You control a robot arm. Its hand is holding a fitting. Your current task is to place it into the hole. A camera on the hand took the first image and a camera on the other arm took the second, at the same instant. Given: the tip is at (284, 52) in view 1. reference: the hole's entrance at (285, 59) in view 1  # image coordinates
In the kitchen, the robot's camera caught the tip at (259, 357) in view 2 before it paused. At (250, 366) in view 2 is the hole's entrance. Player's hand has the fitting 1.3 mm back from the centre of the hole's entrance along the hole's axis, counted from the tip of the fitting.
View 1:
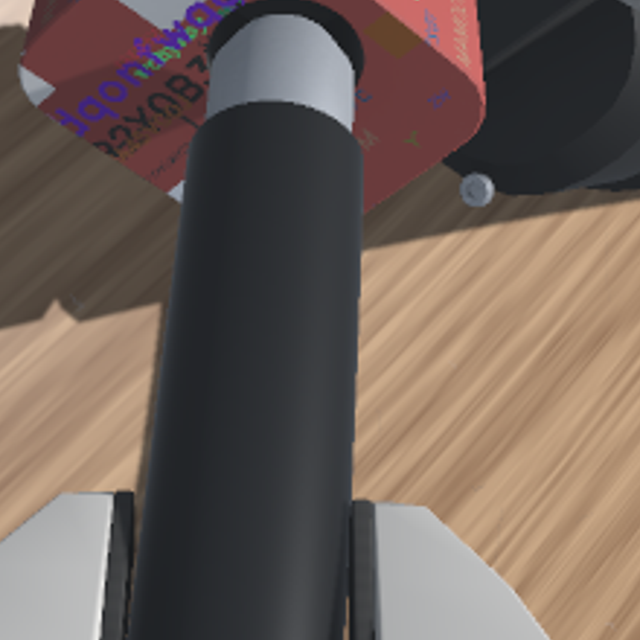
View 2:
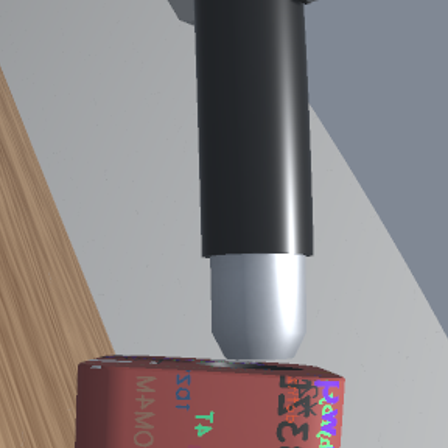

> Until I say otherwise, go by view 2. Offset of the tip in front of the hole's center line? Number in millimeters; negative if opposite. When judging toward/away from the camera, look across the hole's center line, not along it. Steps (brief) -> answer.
View 2: tip at (259, 357), hole at (250, 366)
View 1: tip at (284, 52), hole at (285, 59)
Let g be the gap along the axis, d the offset away from view 2's camera, and s the offset to the right in view 2
s ≈ 1.4 mm
In view 2 it looks 1.4 mm out along the axis: 1.0 g + 0.04 d = 1.4
In view 1 it looks -0.1 mm across the axis (right is positive): -0.72 d + 0.7 s = -0.1
Solving: g = 1.3 mm, d = 1.5 mm
=> -1.5
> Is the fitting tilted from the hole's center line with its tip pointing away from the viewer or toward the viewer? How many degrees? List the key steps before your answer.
If it were straight, the fitting would be seen about 88° from end-on
It's seen about 86° from end-on
Its tail end leans 88 - 86 = 2° toward the viewer, so its tip points away from the viewer
=> 2° away
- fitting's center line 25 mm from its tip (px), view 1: (269, 238)
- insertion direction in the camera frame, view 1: [0.07, -0.81, 0.59]
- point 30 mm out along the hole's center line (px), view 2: (259, 169)
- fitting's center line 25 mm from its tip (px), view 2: (256, 193)
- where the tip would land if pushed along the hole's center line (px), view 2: (259, 366)
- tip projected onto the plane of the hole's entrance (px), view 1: (284, 44)
